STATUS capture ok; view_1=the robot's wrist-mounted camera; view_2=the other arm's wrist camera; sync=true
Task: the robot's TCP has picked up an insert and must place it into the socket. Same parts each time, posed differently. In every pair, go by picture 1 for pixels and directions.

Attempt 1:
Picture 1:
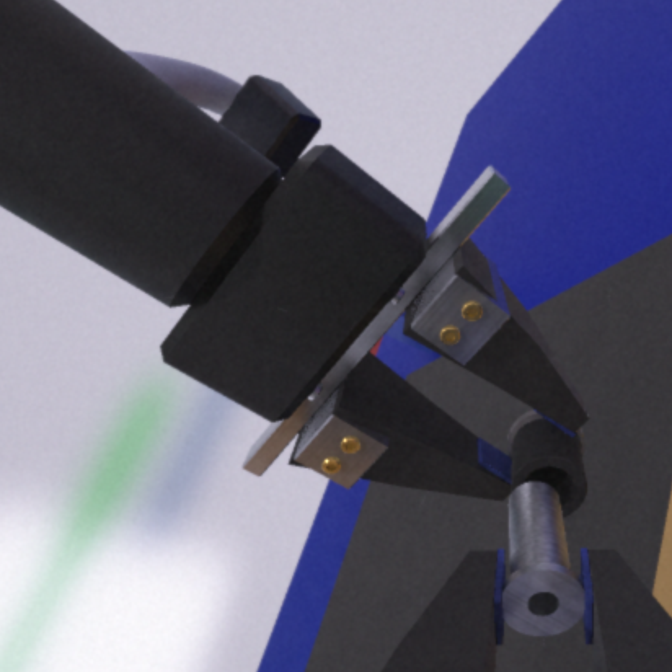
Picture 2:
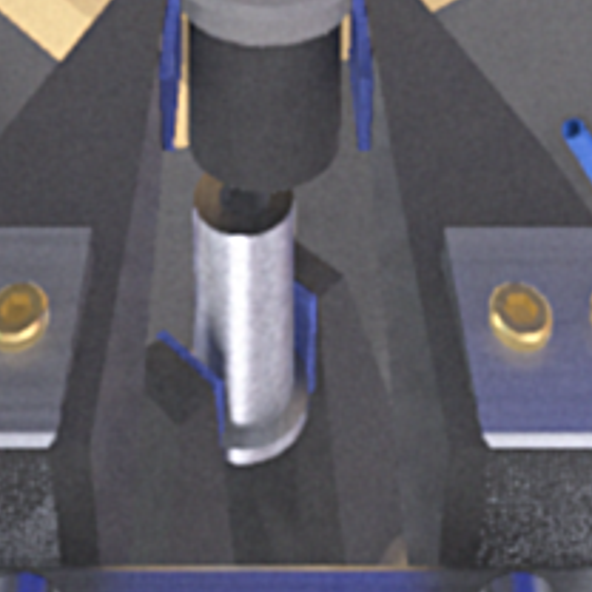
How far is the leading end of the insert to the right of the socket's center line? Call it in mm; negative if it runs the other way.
-4.3
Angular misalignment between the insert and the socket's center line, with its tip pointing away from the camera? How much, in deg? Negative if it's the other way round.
-1
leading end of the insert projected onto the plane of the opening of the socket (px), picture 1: (533,488)
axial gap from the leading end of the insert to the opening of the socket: 6.4 mm

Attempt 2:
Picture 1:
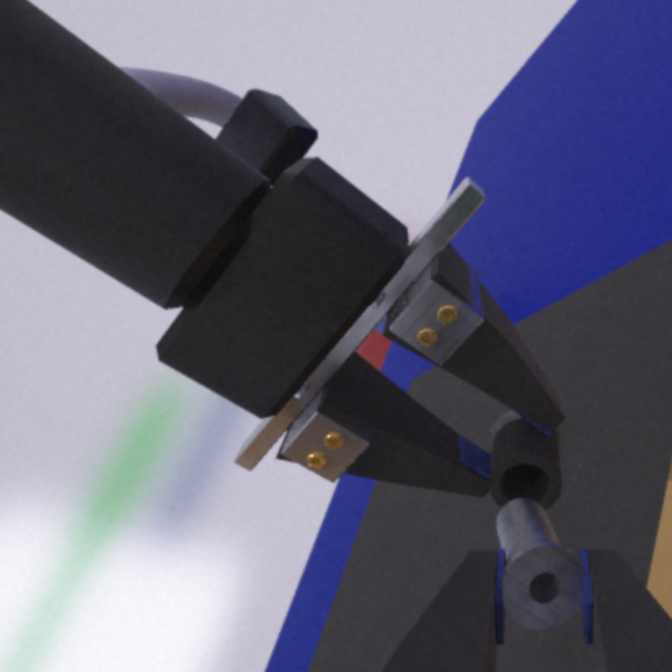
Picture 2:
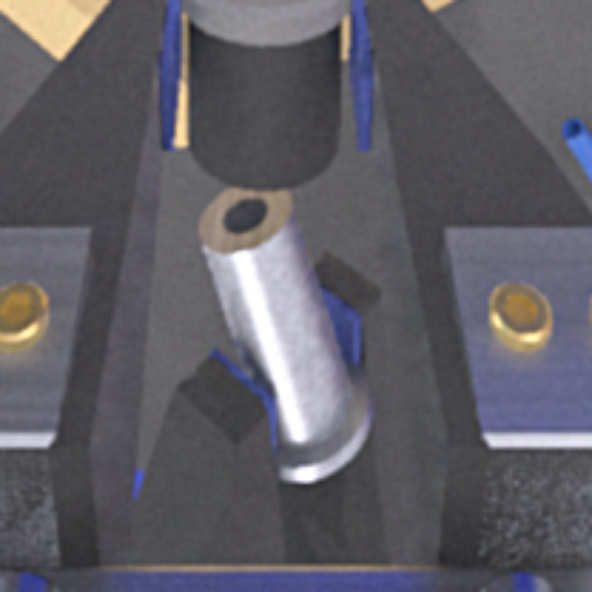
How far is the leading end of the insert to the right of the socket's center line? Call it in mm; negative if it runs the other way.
-0.7
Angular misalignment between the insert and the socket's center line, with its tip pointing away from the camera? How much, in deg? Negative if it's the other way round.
15
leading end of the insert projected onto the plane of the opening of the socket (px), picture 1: (522,493)
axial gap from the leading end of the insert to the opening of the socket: 13.3 mm

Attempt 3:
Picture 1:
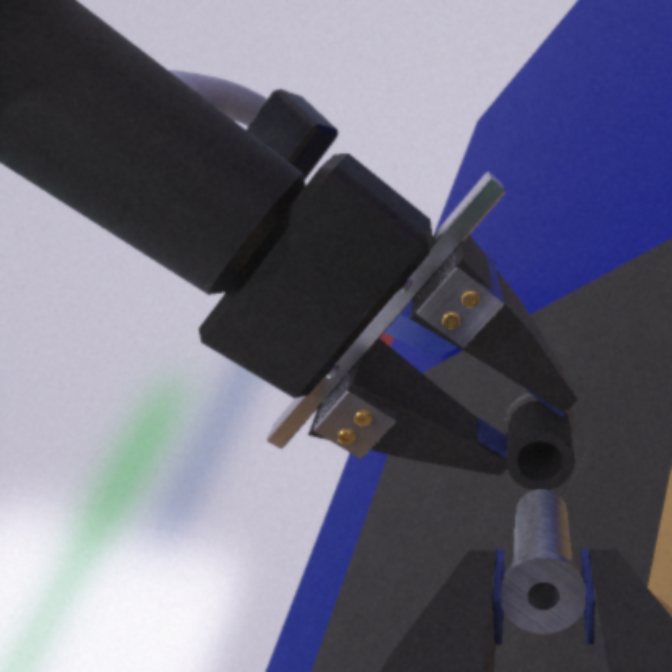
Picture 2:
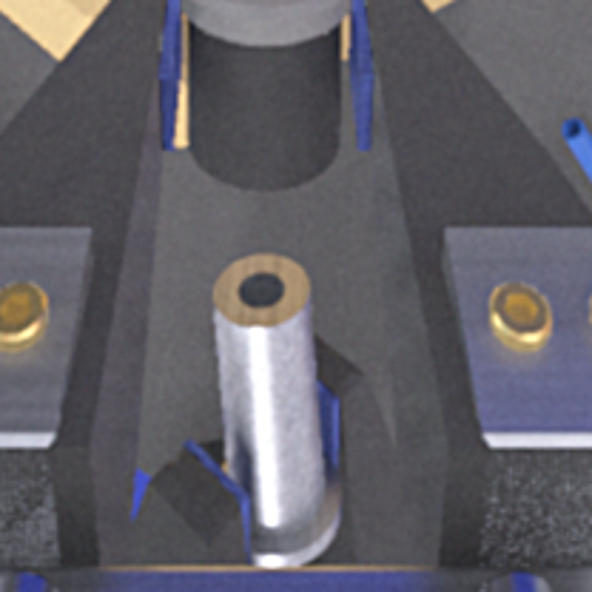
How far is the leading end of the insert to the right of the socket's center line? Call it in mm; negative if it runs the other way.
0.0
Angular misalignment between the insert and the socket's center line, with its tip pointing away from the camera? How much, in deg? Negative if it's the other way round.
7
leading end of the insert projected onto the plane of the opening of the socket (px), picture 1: (540,462)
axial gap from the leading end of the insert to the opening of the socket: 24.5 mm

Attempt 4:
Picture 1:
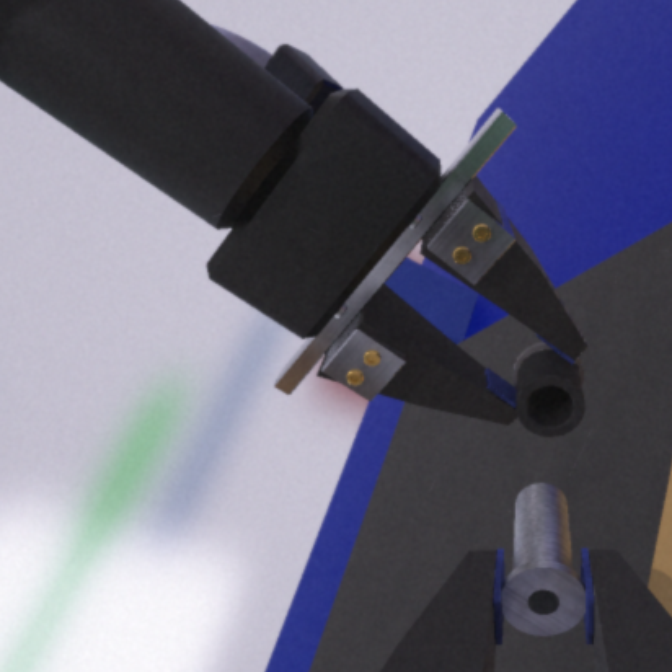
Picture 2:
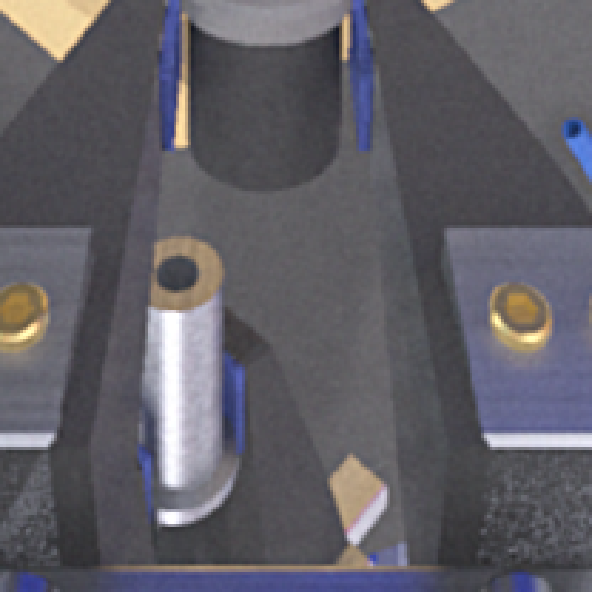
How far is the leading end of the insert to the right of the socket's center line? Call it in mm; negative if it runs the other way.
-3.7
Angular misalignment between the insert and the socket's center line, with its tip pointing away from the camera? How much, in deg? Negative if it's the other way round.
0
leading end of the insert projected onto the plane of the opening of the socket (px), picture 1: (540,448)
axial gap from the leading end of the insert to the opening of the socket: 28.9 mm

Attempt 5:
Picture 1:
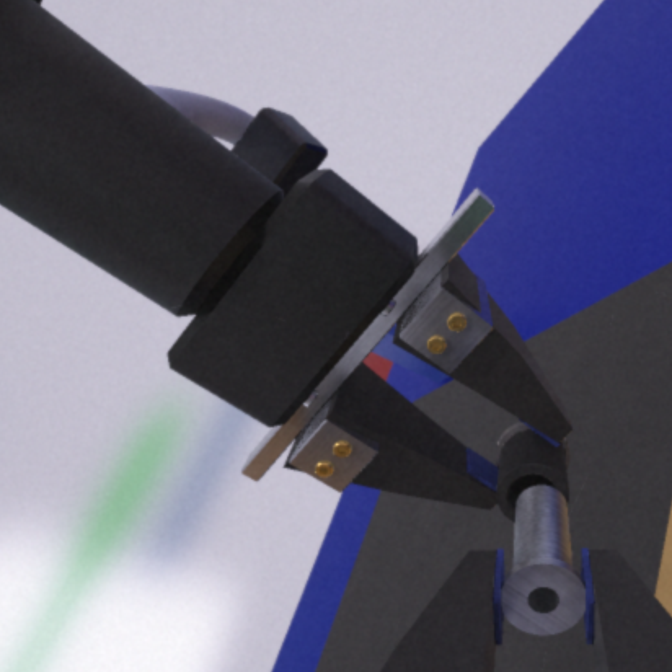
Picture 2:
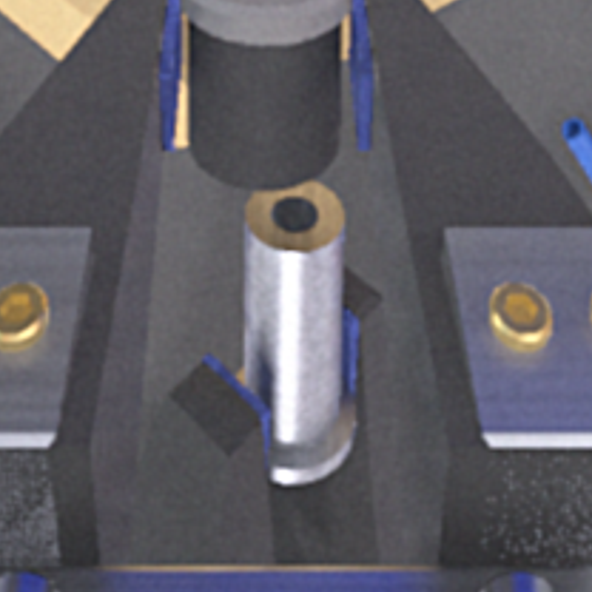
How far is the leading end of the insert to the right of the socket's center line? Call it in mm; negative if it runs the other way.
2.4
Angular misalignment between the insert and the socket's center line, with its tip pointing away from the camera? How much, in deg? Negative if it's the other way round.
0
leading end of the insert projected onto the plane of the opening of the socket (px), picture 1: (540,484)
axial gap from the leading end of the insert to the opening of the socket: 11.3 mm

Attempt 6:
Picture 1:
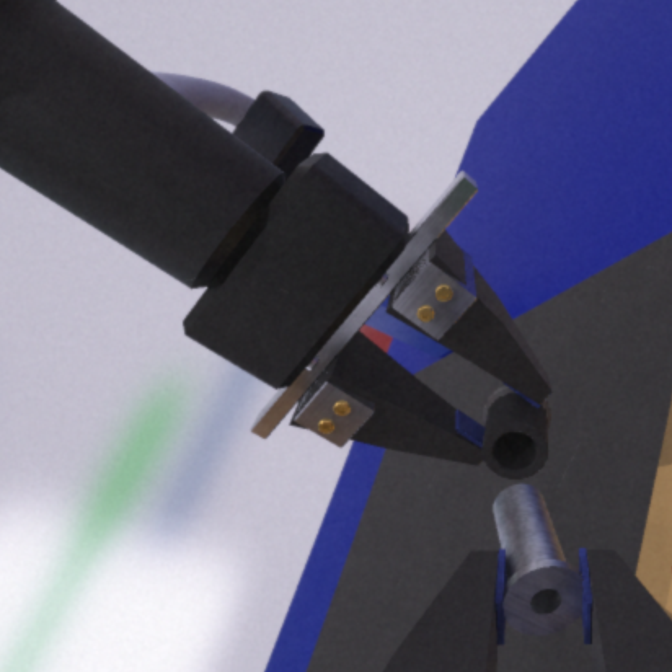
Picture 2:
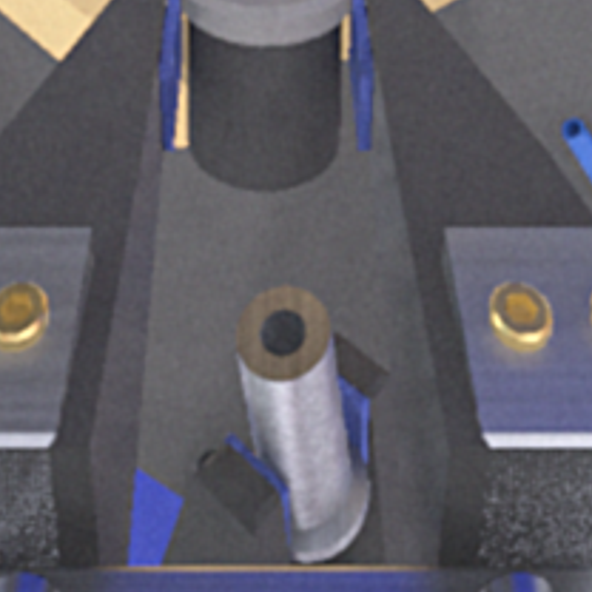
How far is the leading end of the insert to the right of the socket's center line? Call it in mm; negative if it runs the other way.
1.8
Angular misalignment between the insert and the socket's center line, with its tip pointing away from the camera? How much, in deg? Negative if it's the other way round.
1
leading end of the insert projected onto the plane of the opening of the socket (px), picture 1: (521,445)
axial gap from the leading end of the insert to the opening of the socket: 31.2 mm
